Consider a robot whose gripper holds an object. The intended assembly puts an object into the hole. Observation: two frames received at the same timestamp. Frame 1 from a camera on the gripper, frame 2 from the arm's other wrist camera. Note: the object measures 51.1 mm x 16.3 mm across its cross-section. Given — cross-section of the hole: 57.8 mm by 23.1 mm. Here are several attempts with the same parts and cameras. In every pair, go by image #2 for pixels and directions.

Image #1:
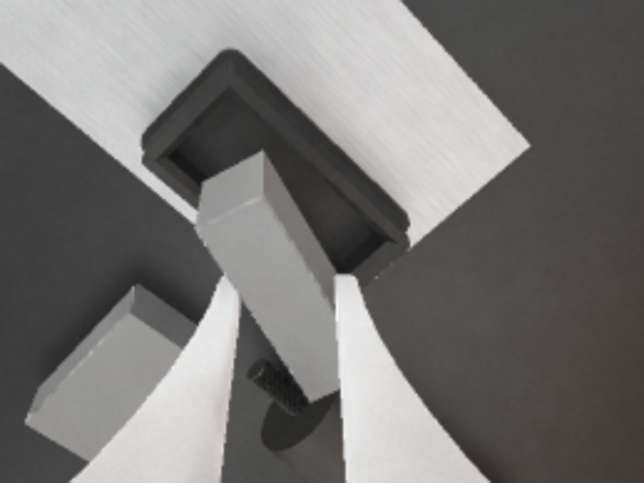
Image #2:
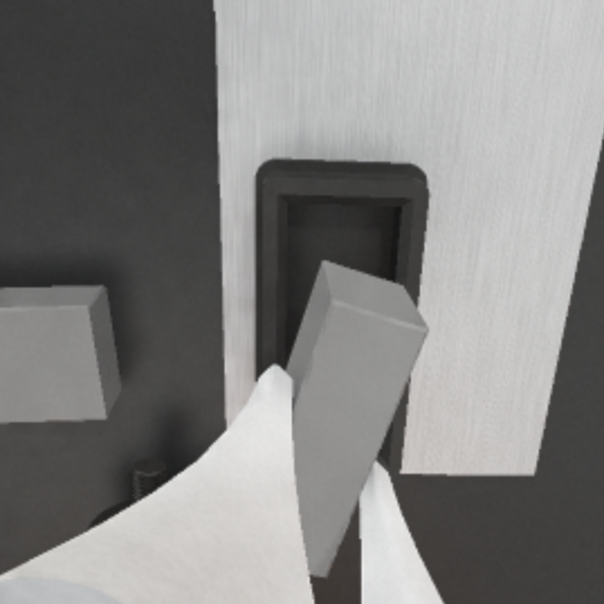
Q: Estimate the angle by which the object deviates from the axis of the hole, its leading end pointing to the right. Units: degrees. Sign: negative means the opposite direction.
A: -1
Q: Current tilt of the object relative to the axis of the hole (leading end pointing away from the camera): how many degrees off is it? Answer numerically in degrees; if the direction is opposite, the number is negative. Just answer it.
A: 1
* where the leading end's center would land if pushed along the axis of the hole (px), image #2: [318, 367]

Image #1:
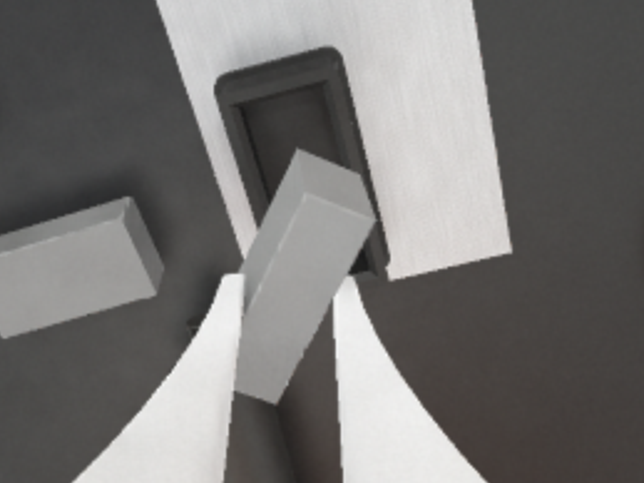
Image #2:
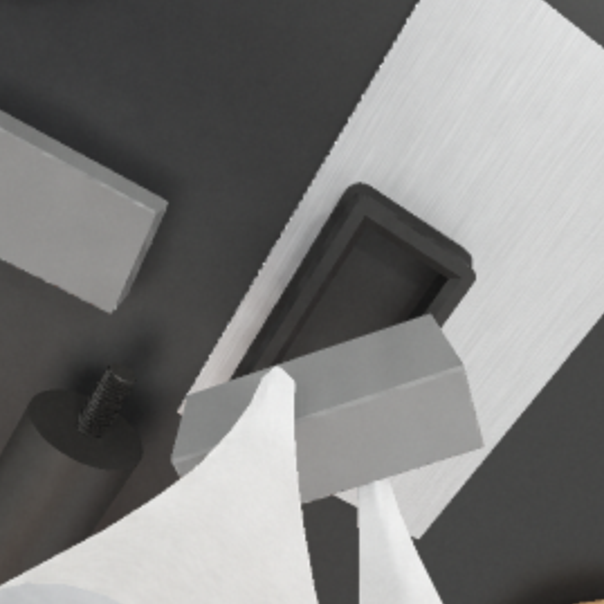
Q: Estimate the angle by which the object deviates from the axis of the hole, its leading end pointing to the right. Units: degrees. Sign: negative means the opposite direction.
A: -2
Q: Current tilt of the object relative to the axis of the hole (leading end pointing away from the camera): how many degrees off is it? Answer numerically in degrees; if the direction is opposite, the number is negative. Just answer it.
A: -2
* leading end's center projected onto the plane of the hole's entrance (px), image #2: [317, 343]

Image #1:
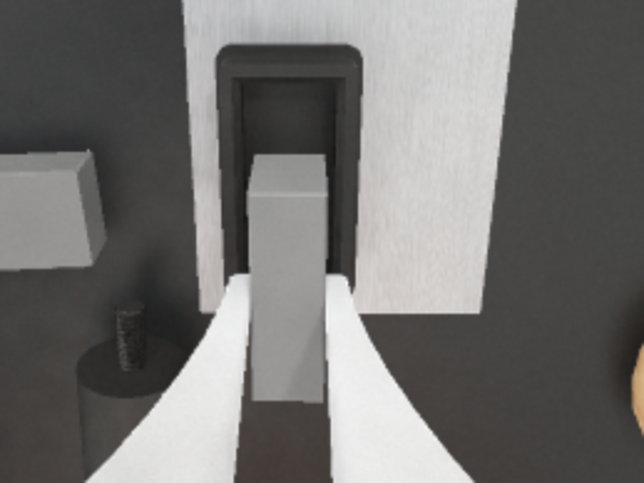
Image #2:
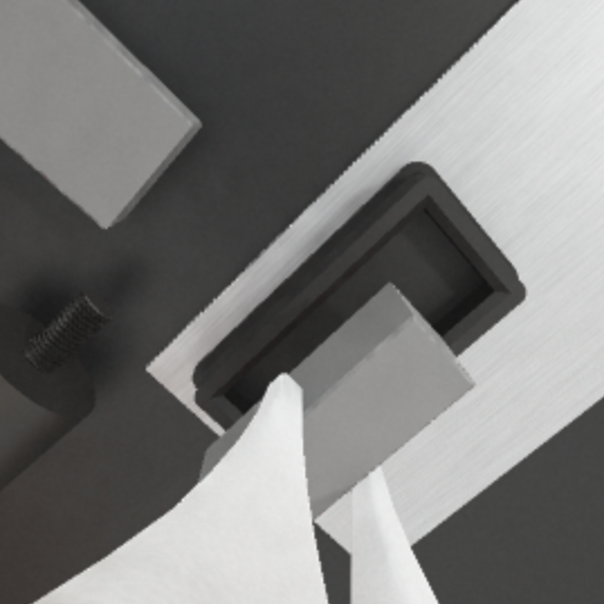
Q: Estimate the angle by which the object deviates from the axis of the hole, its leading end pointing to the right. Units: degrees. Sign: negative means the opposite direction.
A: -1
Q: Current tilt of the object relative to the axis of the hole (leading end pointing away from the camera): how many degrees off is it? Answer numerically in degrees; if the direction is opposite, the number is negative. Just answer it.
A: 1
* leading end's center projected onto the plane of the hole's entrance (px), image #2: [320, 381]

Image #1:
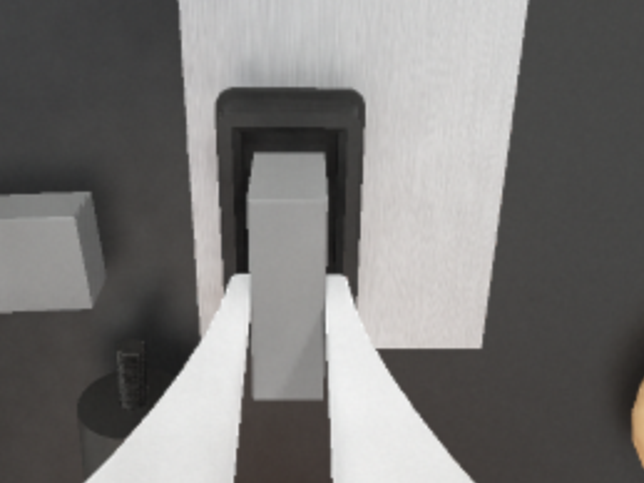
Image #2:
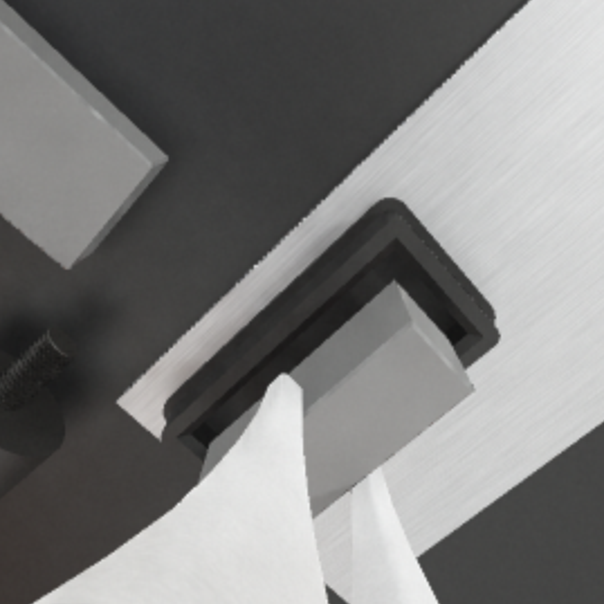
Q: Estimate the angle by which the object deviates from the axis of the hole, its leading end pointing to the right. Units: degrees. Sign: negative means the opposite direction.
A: 0
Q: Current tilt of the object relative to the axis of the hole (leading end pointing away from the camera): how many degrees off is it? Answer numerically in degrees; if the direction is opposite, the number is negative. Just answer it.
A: 0
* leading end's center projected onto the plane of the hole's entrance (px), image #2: [325, 389]

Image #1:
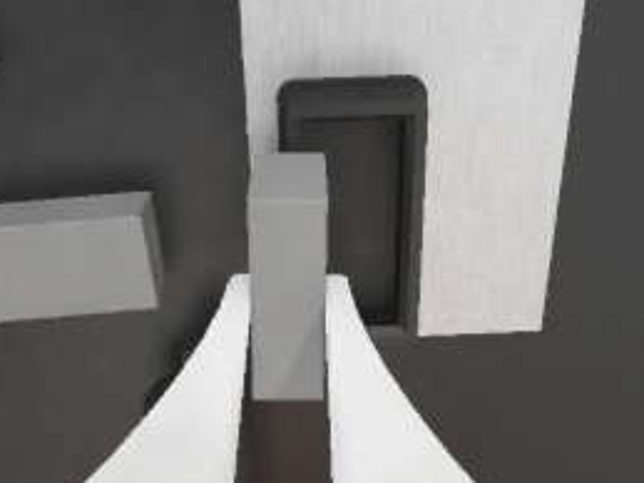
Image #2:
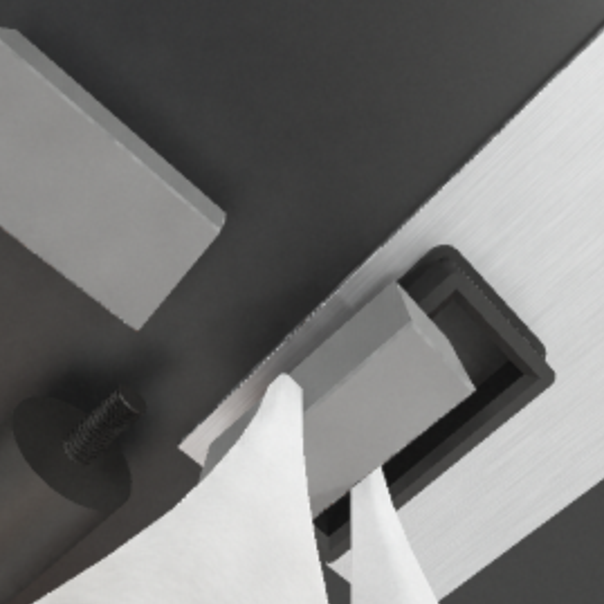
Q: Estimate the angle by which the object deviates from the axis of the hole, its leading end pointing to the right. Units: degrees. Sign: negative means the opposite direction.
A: 1
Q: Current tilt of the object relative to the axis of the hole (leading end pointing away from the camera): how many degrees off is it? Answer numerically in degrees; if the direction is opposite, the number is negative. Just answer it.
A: 2
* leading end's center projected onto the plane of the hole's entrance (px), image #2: [324, 388]
